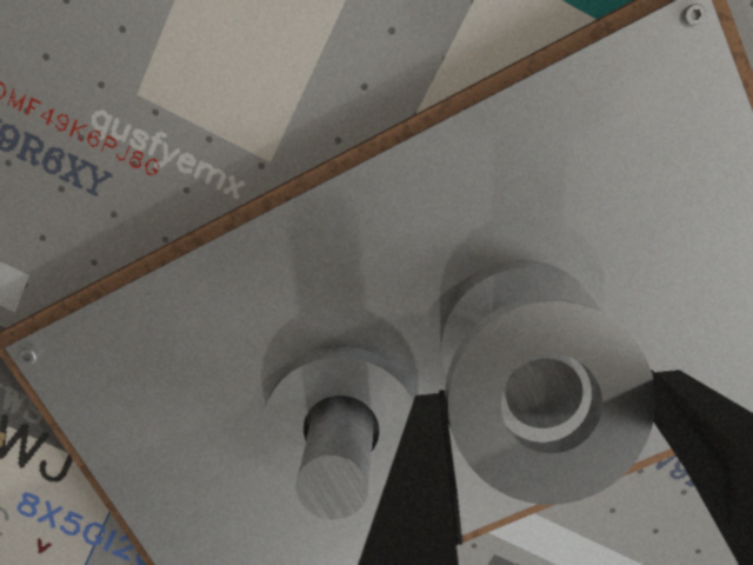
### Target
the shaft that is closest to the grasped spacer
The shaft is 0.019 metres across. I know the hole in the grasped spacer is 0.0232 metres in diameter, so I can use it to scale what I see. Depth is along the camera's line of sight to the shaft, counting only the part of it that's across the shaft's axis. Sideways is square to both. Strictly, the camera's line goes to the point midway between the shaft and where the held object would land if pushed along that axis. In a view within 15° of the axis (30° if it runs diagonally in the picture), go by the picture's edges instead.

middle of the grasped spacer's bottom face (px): (543, 394)
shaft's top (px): (544, 394)
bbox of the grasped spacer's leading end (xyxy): [445, 297, 641, 490]
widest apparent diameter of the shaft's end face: 78 px
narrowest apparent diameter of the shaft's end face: 69 px
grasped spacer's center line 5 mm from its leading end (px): (548, 400)
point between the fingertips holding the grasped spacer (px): (545, 401)
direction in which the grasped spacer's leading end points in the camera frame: [0.00, -0.09, 1.00]
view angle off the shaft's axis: 27 deg
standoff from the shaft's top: 4.9 mm
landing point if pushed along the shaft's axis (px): (539, 386)
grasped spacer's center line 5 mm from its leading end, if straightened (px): (547, 404)
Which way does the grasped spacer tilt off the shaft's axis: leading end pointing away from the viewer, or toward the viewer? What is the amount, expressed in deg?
away, 10 deg
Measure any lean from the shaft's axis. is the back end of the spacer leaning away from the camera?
no
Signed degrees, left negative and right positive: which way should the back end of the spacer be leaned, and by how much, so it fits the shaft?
-6°
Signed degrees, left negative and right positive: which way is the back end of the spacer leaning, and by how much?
+6°
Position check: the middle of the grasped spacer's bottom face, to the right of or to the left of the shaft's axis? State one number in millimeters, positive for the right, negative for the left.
-0.4
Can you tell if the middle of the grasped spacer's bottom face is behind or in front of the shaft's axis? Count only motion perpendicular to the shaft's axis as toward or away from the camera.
in front
